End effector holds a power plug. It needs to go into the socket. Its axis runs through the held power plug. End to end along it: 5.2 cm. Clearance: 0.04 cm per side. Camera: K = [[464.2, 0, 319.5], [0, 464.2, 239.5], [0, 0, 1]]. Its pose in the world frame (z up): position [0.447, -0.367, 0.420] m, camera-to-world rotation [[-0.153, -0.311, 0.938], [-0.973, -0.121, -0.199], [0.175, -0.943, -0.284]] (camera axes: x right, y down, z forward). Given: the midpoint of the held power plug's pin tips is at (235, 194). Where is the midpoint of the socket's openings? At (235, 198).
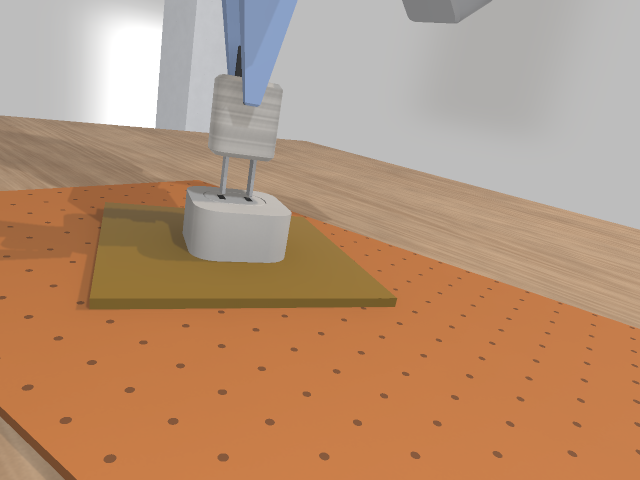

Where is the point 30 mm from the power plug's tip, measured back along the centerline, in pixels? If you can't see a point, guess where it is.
(243, 129)

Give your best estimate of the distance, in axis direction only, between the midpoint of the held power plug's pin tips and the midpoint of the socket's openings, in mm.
1.8 mm

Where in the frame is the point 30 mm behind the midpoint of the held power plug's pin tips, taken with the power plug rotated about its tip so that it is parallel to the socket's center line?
(244, 129)

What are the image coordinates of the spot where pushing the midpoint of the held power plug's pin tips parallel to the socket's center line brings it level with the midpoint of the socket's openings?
(235, 198)

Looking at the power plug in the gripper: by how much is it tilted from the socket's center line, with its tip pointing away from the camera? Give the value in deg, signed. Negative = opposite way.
-2

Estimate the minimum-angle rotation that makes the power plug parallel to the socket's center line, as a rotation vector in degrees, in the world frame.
[0, -2, 0]

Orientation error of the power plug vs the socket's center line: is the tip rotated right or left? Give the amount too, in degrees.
0°

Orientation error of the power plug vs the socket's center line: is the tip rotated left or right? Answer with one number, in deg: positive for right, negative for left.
0

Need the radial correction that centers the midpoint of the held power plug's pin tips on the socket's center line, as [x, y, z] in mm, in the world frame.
[0.3, 0.1, 0.0]

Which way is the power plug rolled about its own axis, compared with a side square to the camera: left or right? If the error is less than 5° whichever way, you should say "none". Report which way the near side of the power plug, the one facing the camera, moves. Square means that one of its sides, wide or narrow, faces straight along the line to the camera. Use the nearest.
Right

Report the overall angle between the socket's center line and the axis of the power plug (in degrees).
2°
